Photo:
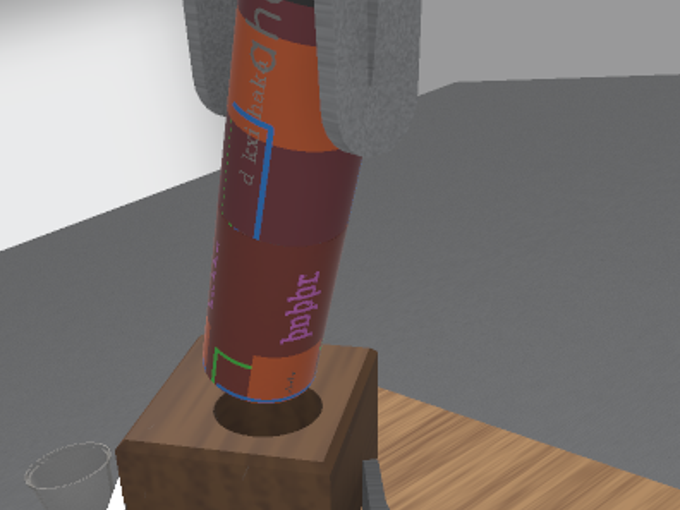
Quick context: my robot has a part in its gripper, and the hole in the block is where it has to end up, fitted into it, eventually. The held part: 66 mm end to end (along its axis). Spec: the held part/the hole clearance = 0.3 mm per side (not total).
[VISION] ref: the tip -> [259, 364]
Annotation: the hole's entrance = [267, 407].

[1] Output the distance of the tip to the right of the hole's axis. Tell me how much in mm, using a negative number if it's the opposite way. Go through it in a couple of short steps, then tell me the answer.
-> Tip at [259, 364], hole at [267, 407]
Gap along the axis ≈ 11.9 mm
Pushed straight in, it lands at [263, 426]
Its miss has a component of 5.5 px to the left
Scale that way ≈ 5.92 px/mm
Offset = 5.5 / 5.92 = 0.9 mm
Final answer: -0.9

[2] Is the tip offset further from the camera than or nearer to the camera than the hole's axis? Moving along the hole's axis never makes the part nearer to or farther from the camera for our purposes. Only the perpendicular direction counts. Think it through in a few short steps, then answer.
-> Tip at [259, 364], hole at [267, 407]
Gap along the axis ≈ 11.9 mm
Pushed straight in, it lands at [263, 426]
Its miss has a component of 19.5 px nearer to the camera
Scale that way ≈ 3.11 px/mm
Offset = 19.5 / 3.11 = 6.3 mm
Final answer: nearer

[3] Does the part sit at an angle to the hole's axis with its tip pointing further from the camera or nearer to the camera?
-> further

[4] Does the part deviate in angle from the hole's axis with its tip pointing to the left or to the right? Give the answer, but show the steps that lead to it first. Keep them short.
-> Tip at [259, 364]
50 mm back along its center line: [305, 71]
If it were straight, that would be at [236, 35]
The difference has a component of 63.7 px to the right
At about 7.8 px/mm, that's 63.7 / 7.8 = 8.2 mm
Its tail end leans asin(8.2 / 50) = 9° that way, so its tip points to the left
Final answer: left

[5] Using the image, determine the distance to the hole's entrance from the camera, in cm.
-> 16.4 cm

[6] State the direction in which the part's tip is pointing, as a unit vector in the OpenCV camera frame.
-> [-0.12, 0.70, 0.71]

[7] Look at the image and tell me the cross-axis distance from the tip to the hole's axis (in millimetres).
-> 6.3
